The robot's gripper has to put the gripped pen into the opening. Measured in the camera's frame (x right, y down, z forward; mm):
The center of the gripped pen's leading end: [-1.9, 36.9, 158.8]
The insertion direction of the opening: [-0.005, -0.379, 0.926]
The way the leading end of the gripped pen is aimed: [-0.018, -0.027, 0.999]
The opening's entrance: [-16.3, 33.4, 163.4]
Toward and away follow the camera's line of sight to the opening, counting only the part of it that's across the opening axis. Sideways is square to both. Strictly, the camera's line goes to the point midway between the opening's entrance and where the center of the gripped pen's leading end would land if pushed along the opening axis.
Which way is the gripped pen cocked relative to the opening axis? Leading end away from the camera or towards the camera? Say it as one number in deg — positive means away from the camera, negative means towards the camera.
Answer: 21

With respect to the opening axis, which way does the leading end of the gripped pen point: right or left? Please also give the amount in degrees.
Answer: Right, 1°

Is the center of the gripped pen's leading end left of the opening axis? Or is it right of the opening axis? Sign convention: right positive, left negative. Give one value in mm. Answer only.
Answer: 14.5

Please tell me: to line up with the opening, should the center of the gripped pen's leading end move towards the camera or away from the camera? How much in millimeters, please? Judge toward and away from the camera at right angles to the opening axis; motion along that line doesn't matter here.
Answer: Towards, 0.1 mm
